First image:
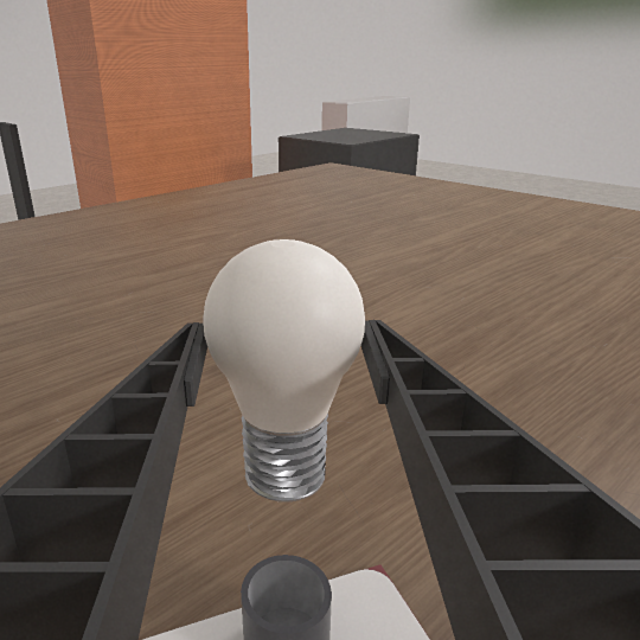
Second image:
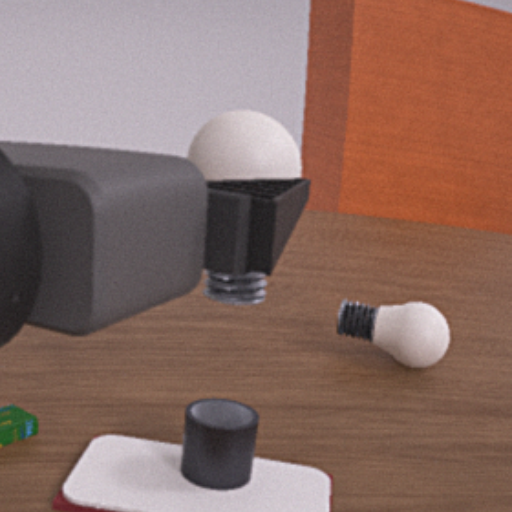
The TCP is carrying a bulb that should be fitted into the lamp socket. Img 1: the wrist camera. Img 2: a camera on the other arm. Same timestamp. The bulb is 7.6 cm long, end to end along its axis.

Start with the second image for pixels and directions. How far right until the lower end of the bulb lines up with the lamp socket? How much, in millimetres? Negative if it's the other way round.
-0.1

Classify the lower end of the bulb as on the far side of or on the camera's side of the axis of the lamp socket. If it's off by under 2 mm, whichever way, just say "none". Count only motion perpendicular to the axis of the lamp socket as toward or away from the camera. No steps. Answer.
none

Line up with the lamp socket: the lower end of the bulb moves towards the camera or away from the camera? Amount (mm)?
0.2 mm towards
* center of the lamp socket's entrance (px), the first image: [286, 591]
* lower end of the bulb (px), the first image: [285, 475]
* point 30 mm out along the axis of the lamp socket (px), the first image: [285, 528]
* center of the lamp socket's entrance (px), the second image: [222, 413]
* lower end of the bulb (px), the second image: [233, 297]
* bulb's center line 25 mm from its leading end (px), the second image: [238, 237]
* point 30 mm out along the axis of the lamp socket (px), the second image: [229, 347]
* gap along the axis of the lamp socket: 52.1 mm
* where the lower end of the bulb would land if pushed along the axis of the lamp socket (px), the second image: [222, 412]
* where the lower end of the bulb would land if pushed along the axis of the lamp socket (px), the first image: [286, 590]
